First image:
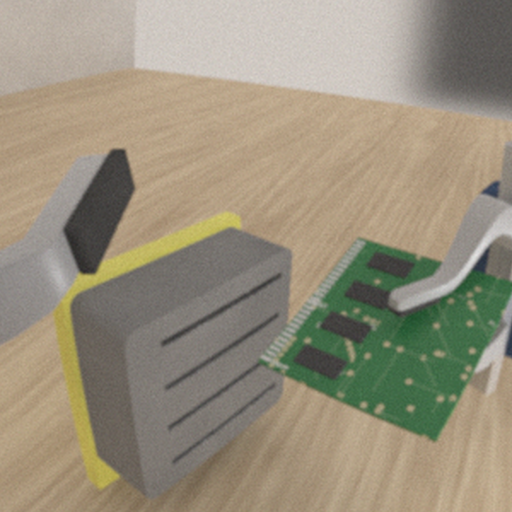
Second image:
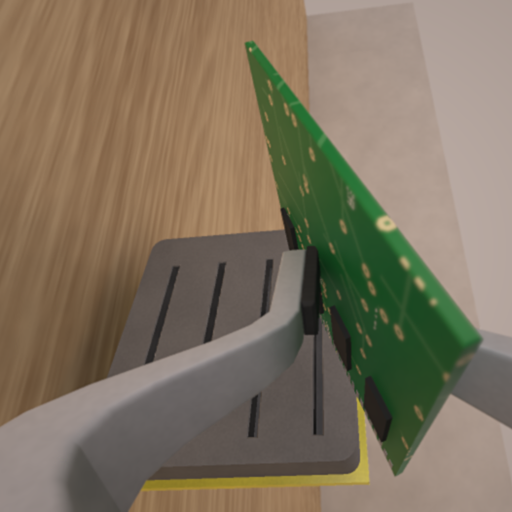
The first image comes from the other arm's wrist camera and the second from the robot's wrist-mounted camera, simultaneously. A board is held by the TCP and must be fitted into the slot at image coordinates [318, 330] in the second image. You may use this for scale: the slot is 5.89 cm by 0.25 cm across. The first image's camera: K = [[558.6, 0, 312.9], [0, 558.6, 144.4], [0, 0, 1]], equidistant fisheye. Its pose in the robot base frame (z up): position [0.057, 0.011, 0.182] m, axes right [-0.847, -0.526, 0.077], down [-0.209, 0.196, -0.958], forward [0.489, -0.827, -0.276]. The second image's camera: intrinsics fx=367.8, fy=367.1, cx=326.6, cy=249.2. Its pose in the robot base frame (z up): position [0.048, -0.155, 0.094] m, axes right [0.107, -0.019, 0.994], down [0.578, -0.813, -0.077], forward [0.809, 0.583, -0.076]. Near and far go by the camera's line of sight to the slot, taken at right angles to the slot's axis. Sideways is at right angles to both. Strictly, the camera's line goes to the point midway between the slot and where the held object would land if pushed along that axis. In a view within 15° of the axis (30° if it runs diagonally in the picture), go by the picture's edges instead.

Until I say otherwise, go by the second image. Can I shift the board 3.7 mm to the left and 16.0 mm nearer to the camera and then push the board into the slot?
No. That move goes the wrong way. Tilt the board's rear end 3° to the left, pivoting on its leading end. Turn it 22° clockwise, as seen from its rear end. Move the board 3.7 mm to the left and 16.0 mm further from the camera. Then slide it straight in.
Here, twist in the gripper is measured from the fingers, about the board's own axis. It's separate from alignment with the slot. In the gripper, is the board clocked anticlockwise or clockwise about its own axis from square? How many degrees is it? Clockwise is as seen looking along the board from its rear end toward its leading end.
Anticlockwise, 22°
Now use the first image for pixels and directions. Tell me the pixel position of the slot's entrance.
[227, 307]
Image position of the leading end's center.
[312, 295]
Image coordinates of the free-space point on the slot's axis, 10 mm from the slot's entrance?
[251, 318]
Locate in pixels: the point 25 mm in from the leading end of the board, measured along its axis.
[380, 321]
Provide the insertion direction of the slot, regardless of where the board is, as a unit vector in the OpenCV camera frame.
[-0.83, -0.22, 0.52]
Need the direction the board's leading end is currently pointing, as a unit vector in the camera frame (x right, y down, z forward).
[-0.81, -0.18, 0.55]
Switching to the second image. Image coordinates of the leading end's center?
[336, 344]
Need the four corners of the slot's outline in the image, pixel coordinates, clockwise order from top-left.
[314, 255], [321, 255], [322, 433], [313, 434]
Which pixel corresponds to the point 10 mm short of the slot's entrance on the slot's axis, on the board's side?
[313, 315]
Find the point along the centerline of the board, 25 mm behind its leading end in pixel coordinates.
[330, 286]
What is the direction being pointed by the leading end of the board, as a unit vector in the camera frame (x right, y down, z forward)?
[0.06, 0.63, 0.77]
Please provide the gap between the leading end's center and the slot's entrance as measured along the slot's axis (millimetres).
22.9 mm
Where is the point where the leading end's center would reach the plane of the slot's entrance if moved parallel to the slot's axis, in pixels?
[343, 376]
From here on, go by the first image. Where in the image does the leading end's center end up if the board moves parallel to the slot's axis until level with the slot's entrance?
[256, 272]
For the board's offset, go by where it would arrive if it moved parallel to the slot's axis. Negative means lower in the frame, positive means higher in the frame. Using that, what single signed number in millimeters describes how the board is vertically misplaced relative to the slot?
+14.8 mm
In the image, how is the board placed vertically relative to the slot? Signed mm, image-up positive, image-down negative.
+14.8 mm
